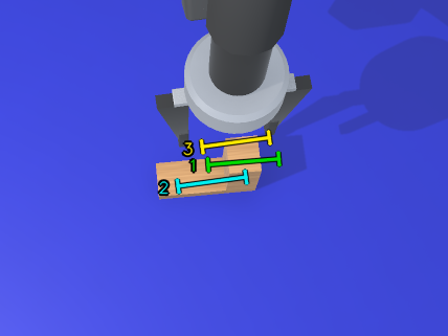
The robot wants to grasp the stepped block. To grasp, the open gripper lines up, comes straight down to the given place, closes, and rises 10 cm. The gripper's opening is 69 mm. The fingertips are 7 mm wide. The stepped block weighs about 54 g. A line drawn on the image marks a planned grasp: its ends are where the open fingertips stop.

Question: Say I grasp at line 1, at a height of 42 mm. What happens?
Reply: It's held firmly, and lifts cleanly.
